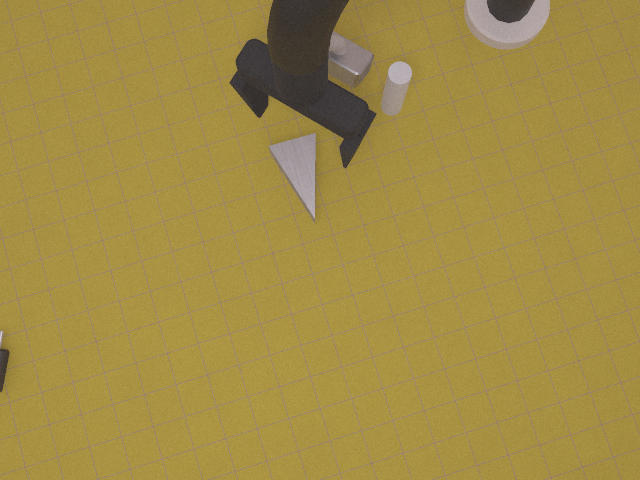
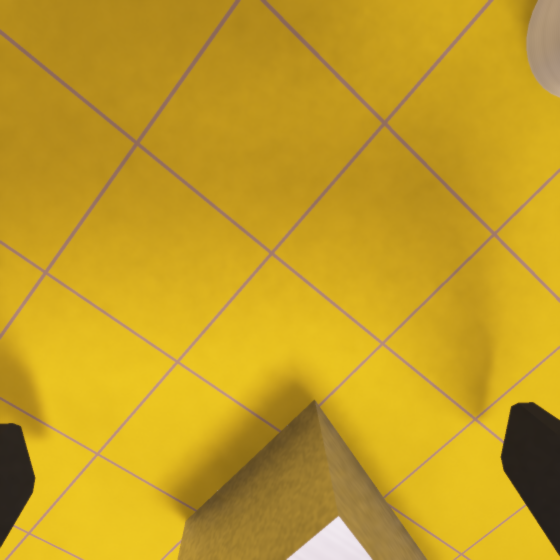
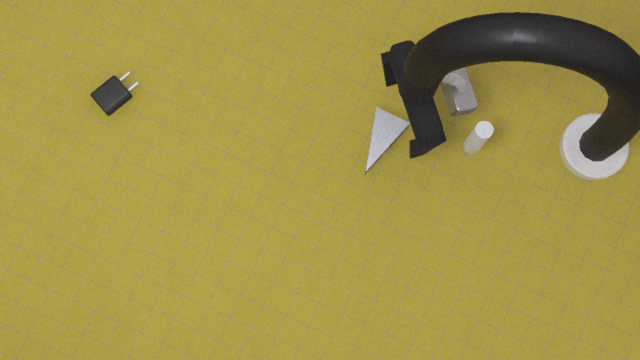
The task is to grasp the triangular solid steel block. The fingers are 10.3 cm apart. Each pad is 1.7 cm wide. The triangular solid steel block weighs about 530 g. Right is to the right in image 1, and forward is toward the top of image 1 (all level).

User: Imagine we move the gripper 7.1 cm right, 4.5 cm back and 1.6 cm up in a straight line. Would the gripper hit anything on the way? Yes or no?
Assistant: Yes
